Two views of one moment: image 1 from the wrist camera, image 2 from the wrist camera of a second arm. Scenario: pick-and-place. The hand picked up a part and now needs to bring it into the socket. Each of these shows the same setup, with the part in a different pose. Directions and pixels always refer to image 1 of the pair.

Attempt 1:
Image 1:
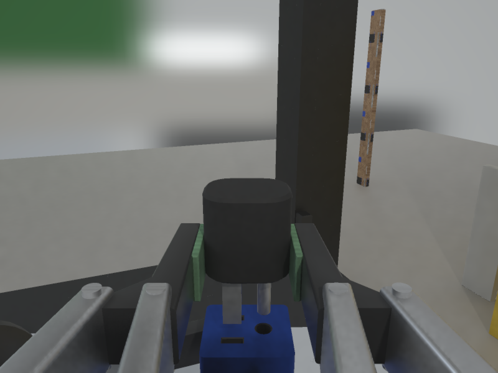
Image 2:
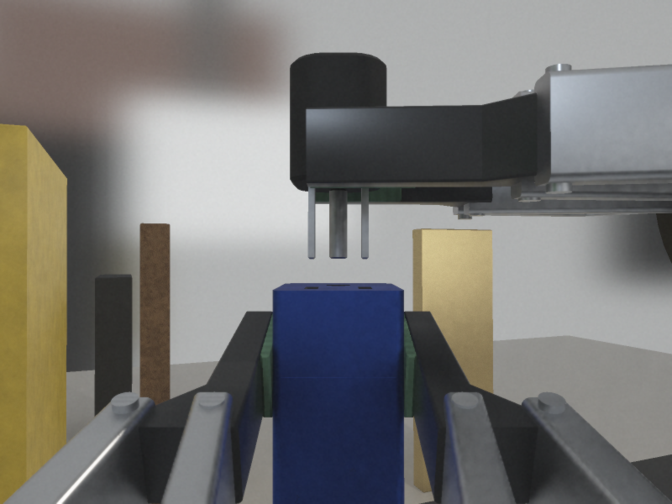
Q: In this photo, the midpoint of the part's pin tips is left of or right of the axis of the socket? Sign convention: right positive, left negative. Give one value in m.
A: 0.0000
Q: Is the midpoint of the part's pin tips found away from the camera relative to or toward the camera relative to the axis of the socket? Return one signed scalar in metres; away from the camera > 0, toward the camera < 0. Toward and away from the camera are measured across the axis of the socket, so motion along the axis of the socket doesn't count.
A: 0.0000
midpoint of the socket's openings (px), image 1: (247, 328)
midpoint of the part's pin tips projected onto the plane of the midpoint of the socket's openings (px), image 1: (247, 328)
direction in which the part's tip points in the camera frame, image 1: [0.00, 0.95, 0.30]

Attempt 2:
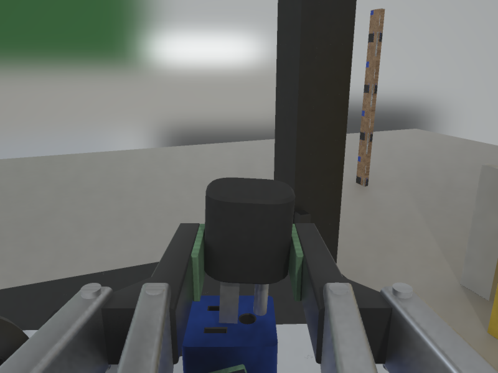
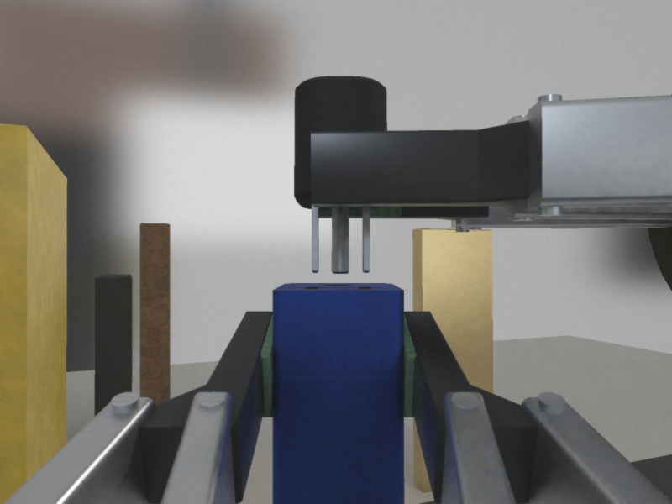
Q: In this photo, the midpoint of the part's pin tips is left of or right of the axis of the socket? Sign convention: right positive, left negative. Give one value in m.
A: 0.0044
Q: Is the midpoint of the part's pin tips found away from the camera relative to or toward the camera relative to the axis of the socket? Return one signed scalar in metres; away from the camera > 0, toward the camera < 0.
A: -0.0007
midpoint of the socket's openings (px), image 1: (231, 318)
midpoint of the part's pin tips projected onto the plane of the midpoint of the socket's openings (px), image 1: (243, 319)
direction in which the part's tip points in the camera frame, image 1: [-0.06, 0.95, 0.30]

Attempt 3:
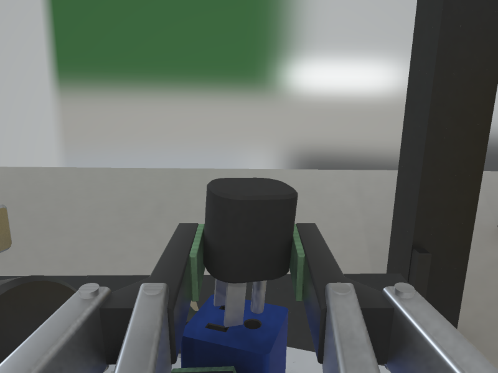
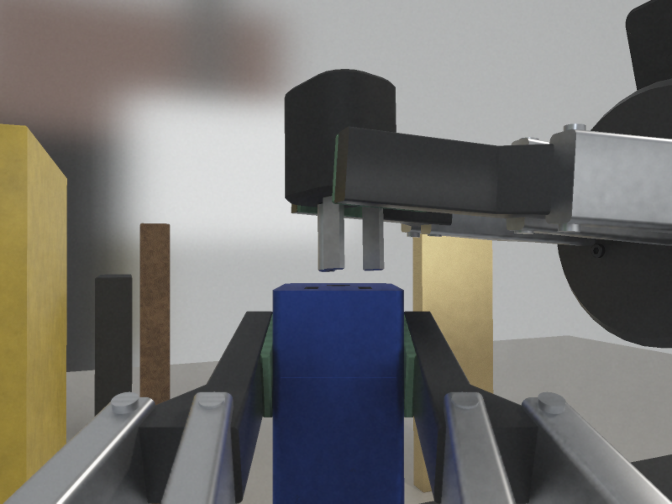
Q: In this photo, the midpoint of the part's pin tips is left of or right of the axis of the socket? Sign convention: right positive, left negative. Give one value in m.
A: 0.0015
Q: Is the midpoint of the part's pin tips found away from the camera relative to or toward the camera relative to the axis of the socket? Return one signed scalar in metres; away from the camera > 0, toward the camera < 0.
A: -0.0013
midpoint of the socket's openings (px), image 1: (237, 320)
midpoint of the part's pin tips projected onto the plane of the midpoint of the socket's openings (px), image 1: (241, 322)
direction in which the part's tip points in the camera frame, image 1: [-0.08, 0.96, 0.25]

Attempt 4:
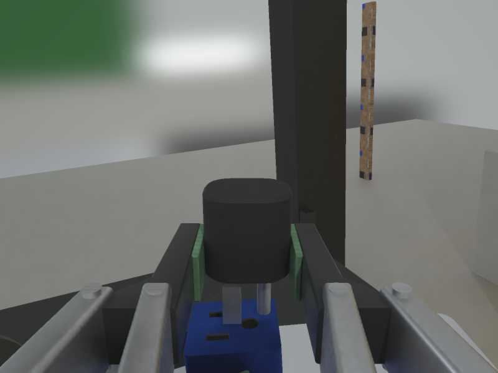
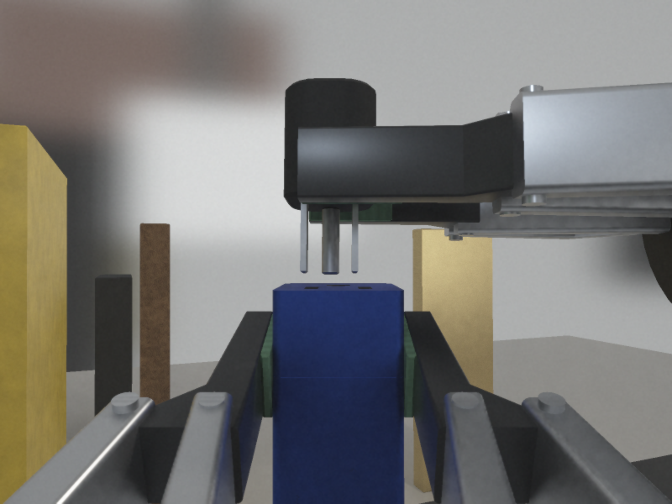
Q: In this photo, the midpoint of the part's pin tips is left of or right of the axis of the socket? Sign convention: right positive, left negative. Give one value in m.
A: 0.0053
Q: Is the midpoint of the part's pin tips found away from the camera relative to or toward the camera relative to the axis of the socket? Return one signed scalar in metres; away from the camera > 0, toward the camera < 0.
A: 0.0019
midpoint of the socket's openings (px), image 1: (233, 324)
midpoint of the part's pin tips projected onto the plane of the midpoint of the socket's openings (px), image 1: (247, 319)
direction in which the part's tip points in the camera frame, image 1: [0.00, 0.95, 0.30]

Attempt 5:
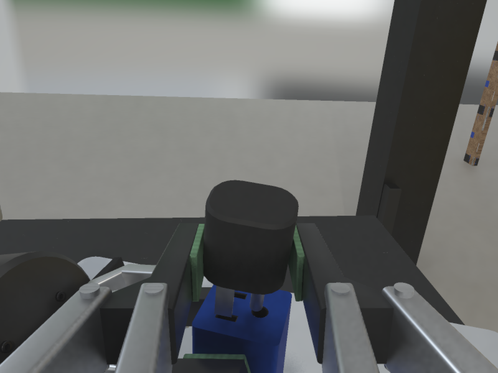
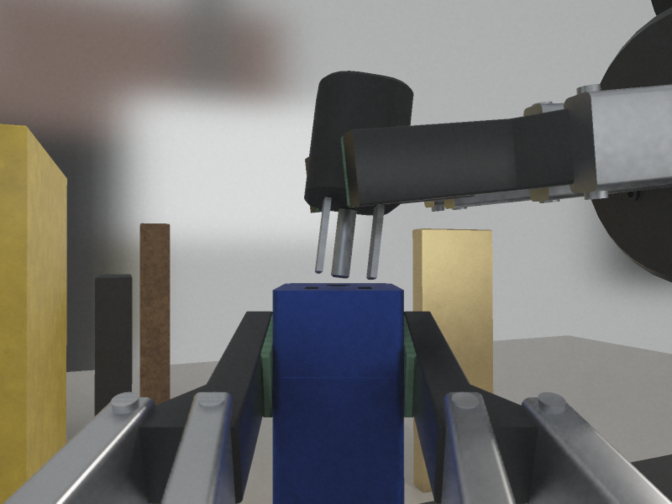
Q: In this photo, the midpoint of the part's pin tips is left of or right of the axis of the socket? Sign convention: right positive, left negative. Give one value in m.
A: -0.0017
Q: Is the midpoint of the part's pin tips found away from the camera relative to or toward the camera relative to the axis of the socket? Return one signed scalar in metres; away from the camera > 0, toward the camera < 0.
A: -0.0007
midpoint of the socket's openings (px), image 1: (244, 308)
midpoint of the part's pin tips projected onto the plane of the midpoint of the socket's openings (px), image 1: (240, 309)
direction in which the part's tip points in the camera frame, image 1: [-0.10, 0.84, 0.53]

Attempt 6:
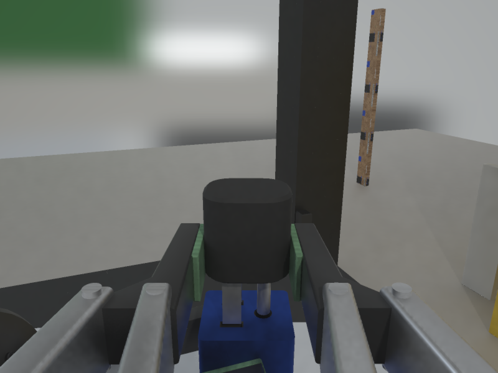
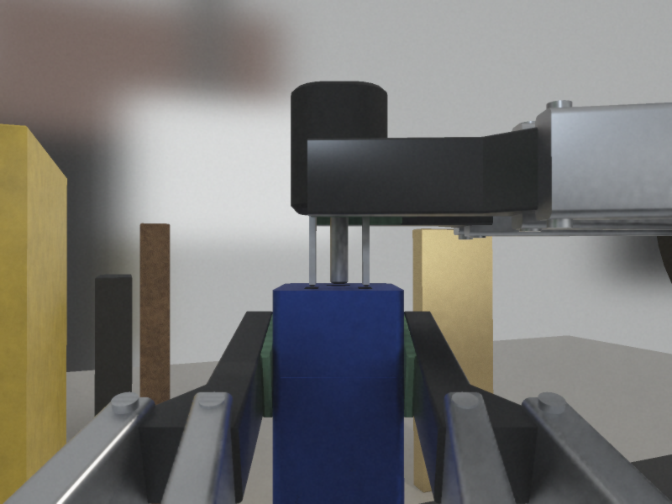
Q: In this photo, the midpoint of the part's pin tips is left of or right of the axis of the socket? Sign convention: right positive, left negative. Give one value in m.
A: 0.0002
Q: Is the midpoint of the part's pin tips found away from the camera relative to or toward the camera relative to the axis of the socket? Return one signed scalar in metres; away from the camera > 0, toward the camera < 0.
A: -0.0002
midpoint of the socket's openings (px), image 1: (246, 312)
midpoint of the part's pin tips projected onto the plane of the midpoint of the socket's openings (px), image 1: (247, 313)
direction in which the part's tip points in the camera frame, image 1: [-0.01, 0.95, 0.30]
